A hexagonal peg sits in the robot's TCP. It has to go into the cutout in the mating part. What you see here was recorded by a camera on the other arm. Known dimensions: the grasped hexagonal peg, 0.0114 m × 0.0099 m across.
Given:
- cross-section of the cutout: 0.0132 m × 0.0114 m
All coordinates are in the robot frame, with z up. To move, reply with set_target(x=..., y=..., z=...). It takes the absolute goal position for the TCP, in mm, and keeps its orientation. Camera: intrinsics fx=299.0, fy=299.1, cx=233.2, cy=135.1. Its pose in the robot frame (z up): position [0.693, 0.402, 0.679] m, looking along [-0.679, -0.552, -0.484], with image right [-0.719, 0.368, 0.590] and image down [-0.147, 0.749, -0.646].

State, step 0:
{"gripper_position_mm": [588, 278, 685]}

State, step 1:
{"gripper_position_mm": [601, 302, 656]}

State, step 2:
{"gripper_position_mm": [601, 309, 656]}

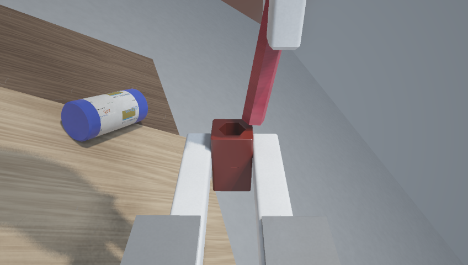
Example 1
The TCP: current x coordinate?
601
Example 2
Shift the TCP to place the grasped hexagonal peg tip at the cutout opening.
set_target(x=607, y=308, z=647)
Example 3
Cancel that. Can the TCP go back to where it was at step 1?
set_target(x=601, y=302, z=656)
